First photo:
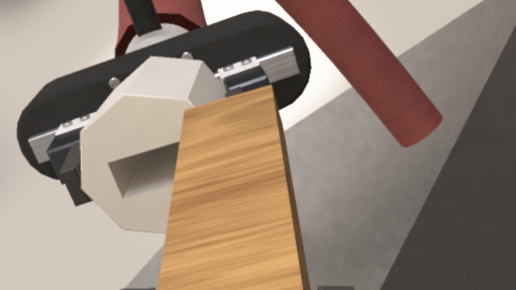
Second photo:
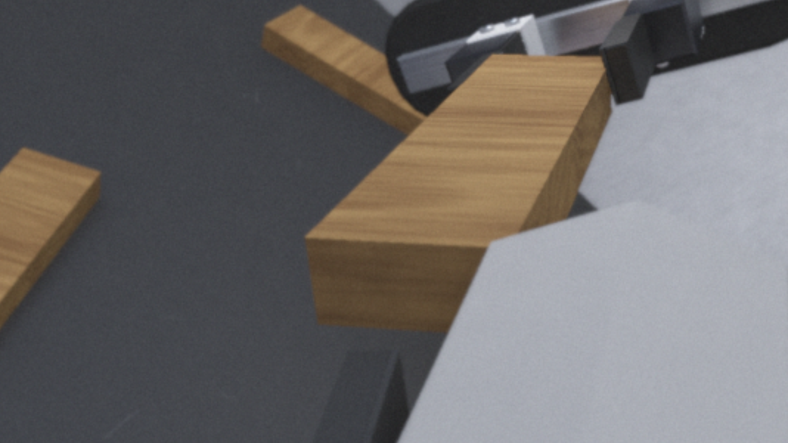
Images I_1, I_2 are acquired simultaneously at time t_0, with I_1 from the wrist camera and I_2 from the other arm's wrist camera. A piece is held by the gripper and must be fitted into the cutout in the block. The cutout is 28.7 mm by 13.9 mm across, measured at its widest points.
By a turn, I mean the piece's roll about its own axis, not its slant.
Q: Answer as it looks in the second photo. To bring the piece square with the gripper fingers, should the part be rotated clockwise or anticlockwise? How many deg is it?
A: 16° anticlockwise
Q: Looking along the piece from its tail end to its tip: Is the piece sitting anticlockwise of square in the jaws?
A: yes
